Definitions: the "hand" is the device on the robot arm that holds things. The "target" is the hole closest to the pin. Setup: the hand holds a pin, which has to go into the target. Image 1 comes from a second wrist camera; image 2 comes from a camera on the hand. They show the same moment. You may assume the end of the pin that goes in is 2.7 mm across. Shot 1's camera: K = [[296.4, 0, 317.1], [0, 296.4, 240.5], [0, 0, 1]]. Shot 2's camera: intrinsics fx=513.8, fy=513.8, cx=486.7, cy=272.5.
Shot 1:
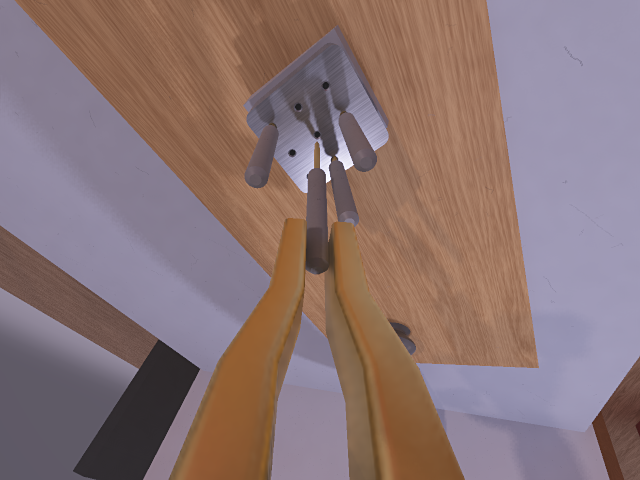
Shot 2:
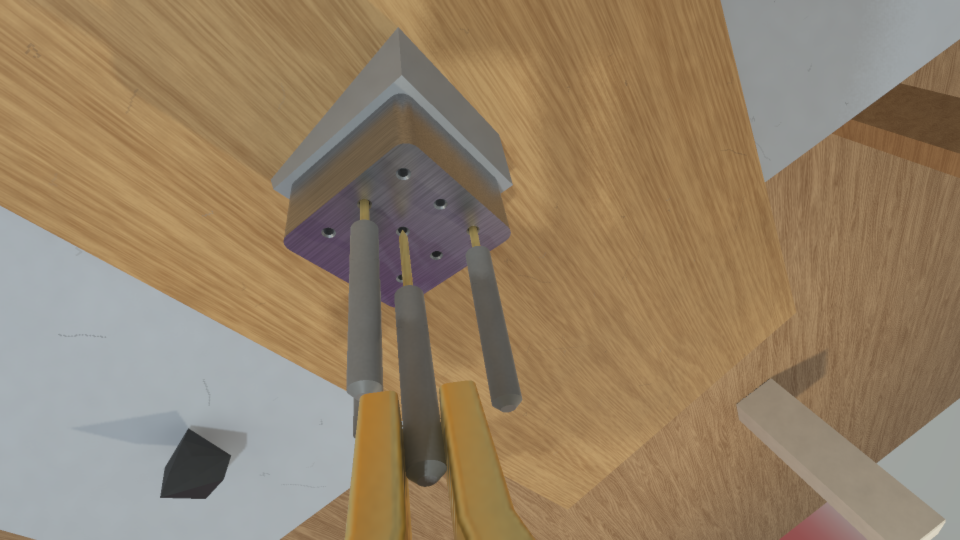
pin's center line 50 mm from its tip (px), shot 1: [316, 202]
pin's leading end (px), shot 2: [402, 230]
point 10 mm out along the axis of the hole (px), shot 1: [318, 141]

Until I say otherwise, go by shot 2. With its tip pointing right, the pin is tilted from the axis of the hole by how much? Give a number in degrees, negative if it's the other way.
-1

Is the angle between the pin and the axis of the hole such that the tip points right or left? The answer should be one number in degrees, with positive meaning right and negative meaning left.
-1
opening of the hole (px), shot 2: [402, 231]
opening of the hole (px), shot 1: [317, 135]
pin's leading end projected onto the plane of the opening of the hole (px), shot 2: [402, 225]

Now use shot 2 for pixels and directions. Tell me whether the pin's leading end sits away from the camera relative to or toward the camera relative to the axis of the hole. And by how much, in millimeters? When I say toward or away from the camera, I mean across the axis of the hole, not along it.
toward, 2.5 mm

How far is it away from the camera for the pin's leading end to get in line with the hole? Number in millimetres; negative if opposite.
2.5
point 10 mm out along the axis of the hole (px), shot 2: [404, 254]
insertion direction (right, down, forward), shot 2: [-0.15, -0.74, 0.65]
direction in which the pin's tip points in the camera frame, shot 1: [0.00, -0.71, 0.71]

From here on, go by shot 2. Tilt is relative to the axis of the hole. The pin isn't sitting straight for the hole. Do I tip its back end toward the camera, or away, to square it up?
Away

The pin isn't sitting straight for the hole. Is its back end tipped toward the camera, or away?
Toward
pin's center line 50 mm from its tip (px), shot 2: [414, 348]
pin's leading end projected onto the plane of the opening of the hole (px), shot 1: [316, 140]
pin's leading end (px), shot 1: [317, 141]

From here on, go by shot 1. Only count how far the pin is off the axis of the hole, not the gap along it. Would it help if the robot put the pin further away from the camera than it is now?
No

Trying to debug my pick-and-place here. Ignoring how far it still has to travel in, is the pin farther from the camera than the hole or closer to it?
Farther

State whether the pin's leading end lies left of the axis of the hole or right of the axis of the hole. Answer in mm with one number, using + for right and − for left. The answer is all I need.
-0.5

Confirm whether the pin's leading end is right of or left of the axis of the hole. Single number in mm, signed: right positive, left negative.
-0.5
